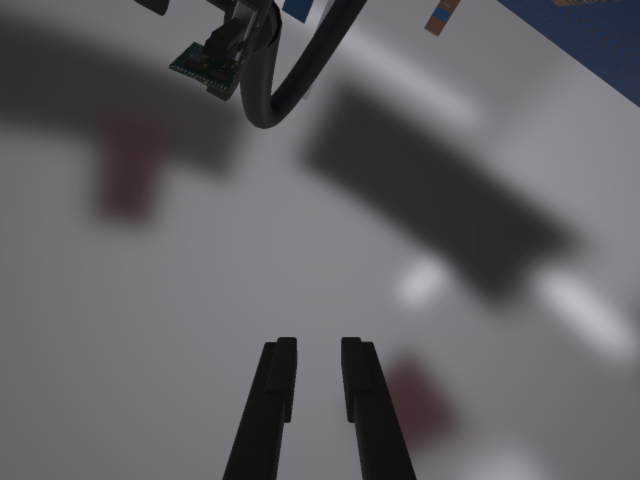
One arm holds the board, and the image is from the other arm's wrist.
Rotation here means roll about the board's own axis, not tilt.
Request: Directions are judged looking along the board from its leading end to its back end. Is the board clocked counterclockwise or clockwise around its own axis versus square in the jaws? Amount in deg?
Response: 7° counterclockwise
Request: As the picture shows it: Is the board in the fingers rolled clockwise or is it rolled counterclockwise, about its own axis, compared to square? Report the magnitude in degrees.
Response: 7° counterclockwise
